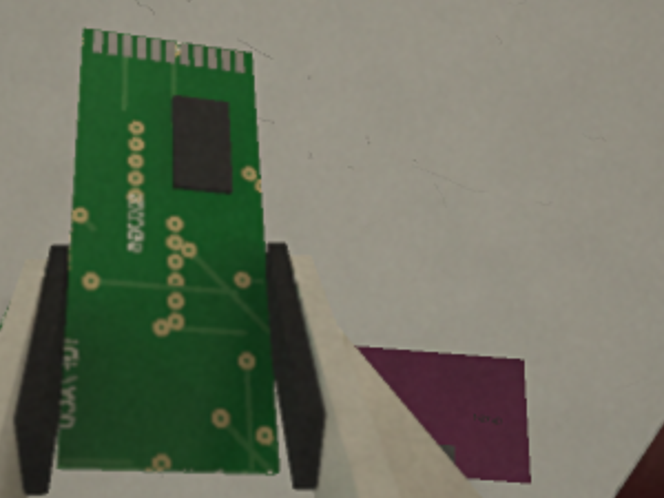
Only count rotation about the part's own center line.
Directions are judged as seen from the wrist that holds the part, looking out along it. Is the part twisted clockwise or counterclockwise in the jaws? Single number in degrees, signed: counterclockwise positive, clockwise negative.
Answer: -13
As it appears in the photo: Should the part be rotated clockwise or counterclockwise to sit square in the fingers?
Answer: Counterclockwise
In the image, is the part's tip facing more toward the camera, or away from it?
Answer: Away
